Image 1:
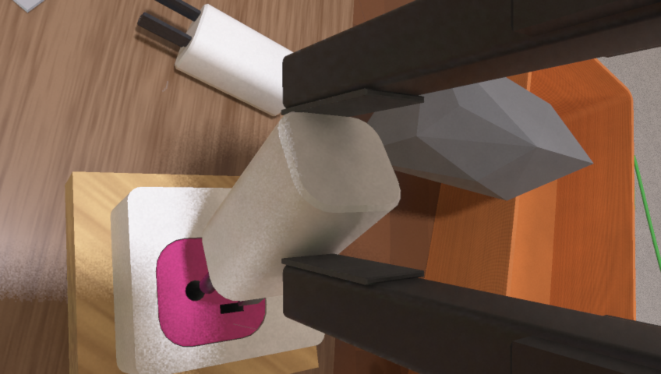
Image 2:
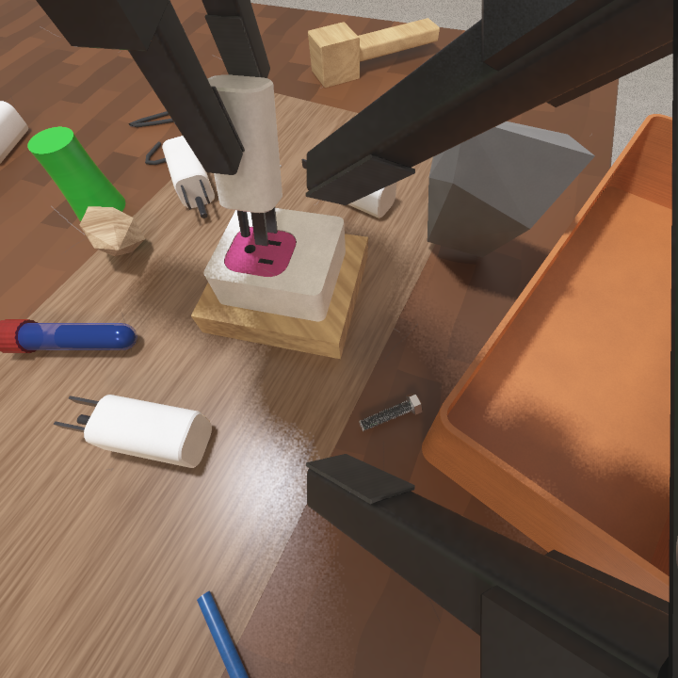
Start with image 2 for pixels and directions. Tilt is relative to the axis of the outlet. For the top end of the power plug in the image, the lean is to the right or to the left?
right
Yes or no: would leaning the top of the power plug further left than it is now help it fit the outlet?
yes
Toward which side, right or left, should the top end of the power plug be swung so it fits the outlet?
left
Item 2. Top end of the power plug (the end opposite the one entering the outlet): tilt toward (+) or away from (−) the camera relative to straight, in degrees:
-14°
